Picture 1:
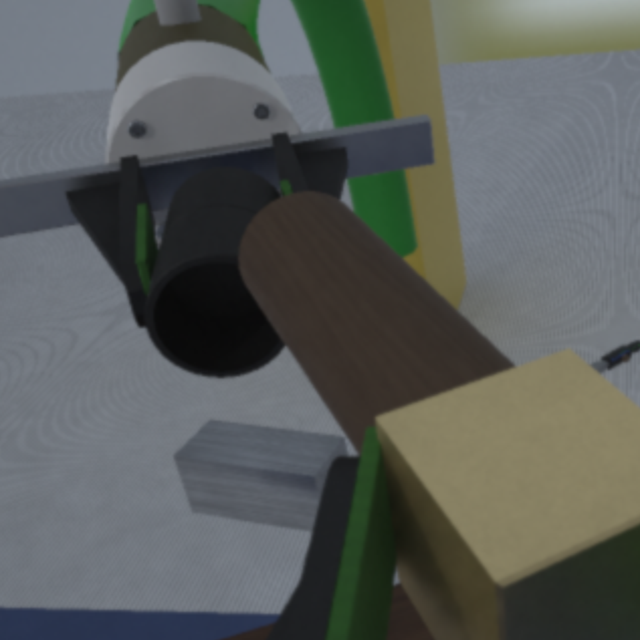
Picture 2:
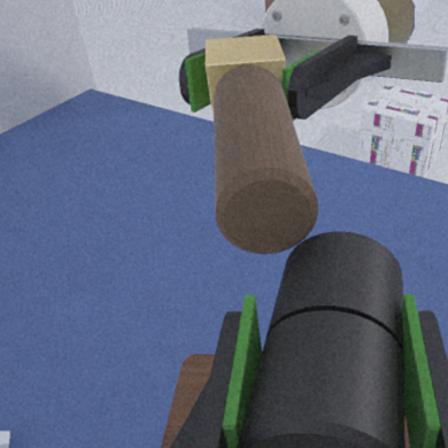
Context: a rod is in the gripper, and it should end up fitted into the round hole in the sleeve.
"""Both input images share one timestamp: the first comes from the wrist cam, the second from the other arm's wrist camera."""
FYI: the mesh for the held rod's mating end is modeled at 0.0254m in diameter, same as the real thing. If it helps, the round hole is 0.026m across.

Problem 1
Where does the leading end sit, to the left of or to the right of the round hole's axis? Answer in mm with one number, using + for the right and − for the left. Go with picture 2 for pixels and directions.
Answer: -21.1
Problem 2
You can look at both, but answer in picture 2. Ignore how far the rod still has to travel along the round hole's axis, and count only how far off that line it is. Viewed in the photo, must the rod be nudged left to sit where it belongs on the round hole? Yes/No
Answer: No
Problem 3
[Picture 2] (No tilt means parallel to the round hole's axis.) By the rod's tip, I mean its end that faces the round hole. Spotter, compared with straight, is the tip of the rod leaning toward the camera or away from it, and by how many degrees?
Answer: Toward the camera, 4°
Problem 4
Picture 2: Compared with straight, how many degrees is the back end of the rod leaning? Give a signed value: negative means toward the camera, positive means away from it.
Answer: +4°
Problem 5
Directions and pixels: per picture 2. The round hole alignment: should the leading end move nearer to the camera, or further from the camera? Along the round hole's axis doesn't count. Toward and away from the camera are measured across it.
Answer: further
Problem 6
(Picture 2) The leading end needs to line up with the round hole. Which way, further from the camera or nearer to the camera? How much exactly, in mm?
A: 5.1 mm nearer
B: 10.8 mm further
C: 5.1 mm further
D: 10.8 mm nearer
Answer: B
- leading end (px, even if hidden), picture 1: (300, 248)
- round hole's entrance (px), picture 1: (220, 318)
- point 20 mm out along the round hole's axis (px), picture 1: (215, 371)
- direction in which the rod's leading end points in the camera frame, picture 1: [-0.48, -0.43, 0.77]
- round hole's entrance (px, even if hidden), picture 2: (342, 277)
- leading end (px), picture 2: (268, 218)
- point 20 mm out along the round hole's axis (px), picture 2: (348, 230)
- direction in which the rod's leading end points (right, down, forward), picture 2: [0.15, 0.59, -0.79]
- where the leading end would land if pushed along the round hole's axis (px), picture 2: (265, 225)
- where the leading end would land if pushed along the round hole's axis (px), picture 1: (299, 242)
